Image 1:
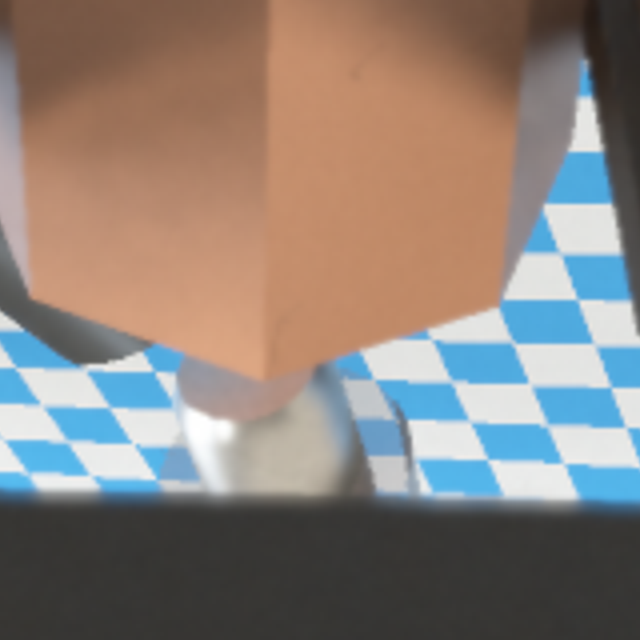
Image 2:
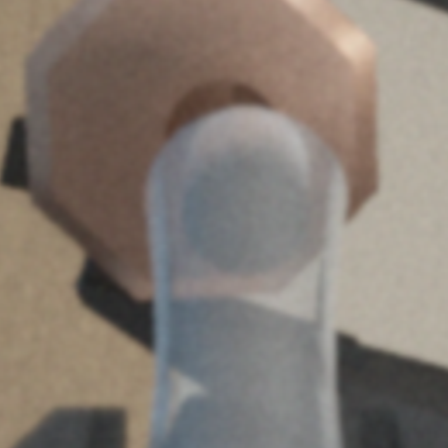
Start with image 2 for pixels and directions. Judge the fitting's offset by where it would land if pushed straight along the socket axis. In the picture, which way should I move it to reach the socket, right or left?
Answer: left
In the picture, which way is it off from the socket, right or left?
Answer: right
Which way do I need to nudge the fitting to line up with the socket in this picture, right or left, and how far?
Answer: Left, 1.6 mm
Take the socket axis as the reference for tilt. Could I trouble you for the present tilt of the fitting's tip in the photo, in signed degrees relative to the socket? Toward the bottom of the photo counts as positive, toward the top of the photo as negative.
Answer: -16°
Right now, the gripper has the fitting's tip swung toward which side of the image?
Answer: Right
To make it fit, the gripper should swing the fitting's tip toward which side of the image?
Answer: Left
